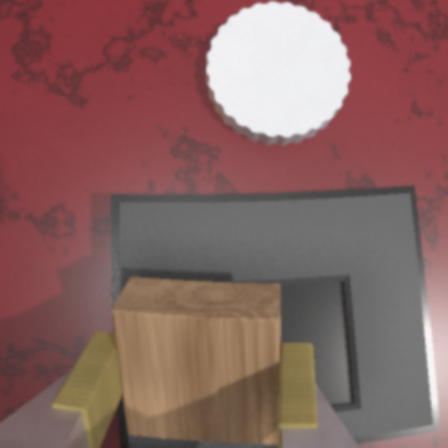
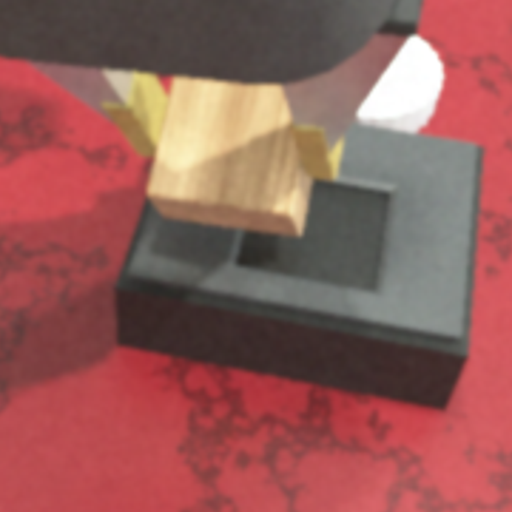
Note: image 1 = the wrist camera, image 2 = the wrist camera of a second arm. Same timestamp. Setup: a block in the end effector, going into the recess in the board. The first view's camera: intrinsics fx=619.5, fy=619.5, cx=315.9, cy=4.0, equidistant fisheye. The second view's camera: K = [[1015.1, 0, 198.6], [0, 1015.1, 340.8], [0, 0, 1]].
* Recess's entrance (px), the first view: (284, 348)
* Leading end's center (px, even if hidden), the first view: (208, 343)
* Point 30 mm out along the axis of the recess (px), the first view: (297, 356)
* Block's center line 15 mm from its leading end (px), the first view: (201, 370)
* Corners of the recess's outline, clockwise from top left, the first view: (213, 287), (344, 280), (355, 404), (221, 415)
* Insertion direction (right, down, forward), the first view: [-0.17, 0.45, 0.88]
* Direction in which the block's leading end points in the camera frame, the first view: [-0.04, -0.01, 1.00]
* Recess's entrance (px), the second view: (315, 224)
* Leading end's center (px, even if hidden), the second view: (245, 161)
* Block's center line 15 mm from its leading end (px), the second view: (236, 142)
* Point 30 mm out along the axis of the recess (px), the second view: (328, 154)
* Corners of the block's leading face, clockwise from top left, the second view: (195, 90), (325, 105), (298, 234), (167, 216)
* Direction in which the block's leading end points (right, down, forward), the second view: [0.21, 0.19, 0.96]
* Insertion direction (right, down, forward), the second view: [-0.03, 0.59, 0.81]
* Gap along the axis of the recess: 17.6 mm
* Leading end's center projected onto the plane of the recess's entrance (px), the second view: (241, 201)
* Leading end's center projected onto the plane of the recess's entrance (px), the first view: (207, 339)

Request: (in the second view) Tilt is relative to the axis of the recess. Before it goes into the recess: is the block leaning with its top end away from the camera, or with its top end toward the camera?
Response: toward

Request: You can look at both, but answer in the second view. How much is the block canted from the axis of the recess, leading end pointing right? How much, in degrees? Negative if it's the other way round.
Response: 10

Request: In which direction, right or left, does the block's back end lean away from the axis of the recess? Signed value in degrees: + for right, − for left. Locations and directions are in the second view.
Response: -10

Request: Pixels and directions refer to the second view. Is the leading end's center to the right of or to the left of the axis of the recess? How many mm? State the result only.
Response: Left, 24.2 mm

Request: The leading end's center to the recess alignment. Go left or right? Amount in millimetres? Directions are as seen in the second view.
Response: Right, 24.2 mm

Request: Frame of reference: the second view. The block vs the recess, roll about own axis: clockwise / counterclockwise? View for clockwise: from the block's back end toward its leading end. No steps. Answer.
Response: Clockwise

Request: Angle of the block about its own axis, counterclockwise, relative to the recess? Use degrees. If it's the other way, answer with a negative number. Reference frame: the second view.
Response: -2

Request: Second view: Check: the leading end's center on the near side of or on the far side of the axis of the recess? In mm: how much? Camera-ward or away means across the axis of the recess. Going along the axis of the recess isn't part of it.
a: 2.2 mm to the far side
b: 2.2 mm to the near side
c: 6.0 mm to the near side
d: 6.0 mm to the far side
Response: d

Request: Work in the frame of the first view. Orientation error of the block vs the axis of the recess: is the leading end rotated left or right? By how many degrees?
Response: Right, 7°

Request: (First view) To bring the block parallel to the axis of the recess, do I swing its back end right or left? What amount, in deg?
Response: Right, 7°
